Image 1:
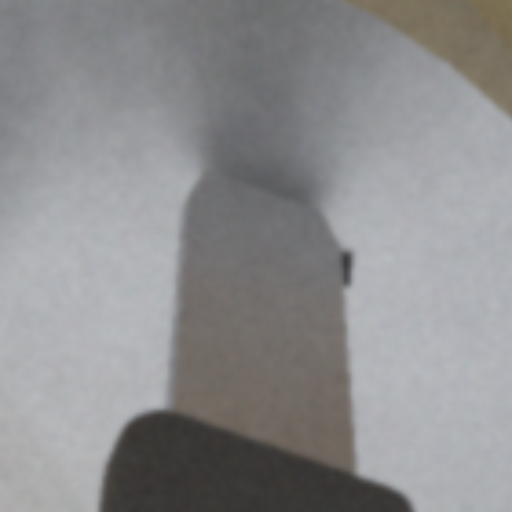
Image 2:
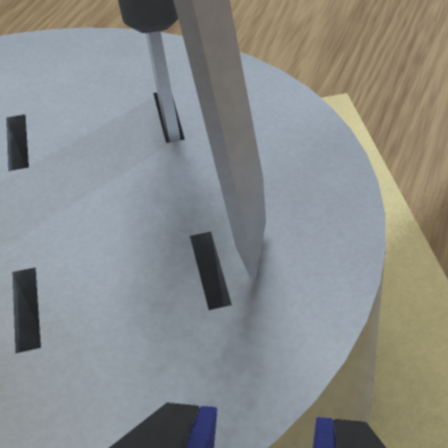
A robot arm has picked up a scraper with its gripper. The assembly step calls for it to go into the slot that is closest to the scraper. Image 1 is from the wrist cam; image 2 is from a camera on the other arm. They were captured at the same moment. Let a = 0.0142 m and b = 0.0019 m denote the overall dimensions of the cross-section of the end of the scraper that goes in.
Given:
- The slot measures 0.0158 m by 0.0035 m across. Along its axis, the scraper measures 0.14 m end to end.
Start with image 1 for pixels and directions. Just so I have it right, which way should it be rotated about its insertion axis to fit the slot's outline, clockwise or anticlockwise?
Anticlockwise

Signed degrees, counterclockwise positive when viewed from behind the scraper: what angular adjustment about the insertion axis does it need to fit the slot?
+21

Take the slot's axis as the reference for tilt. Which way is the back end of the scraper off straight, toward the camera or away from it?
Away from the camera, by 5°.

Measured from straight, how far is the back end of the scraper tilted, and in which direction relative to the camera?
5°, away from the camera

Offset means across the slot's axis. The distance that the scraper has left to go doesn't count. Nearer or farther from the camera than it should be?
nearer

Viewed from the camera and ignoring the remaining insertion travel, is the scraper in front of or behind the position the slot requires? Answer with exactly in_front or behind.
in_front
